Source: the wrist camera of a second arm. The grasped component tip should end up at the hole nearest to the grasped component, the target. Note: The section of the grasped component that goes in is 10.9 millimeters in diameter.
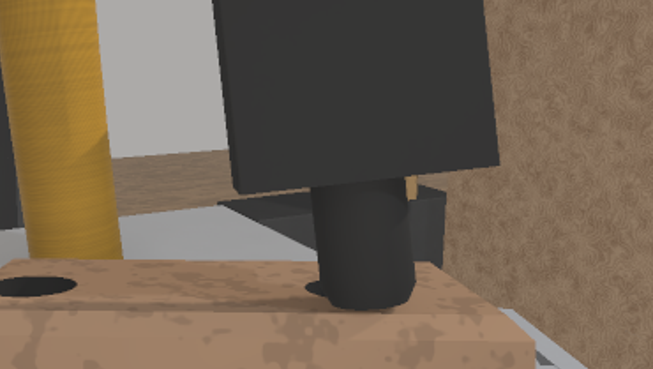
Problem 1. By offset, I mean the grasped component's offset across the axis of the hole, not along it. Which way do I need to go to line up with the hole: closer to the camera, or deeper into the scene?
Deeper into the scene.
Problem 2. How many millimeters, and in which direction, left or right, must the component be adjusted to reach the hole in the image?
2 mm, left
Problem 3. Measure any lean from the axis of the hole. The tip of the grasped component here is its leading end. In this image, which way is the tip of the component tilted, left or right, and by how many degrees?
Right, 7 degrees
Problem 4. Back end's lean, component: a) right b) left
b
